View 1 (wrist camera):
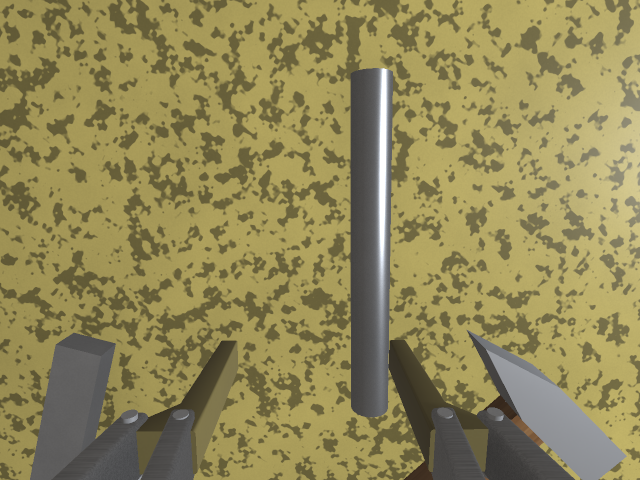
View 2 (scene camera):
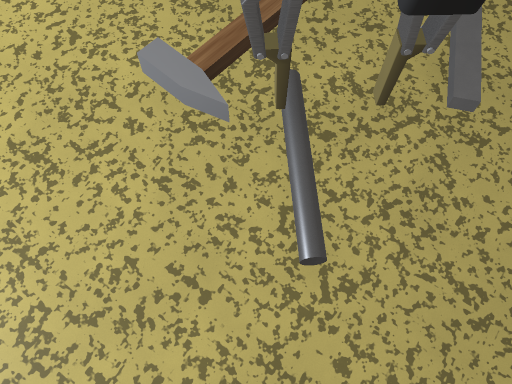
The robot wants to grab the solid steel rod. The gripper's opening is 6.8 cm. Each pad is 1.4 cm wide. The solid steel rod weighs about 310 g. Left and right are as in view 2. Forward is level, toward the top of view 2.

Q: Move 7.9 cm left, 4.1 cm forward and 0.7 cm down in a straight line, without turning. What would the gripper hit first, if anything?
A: The hammer
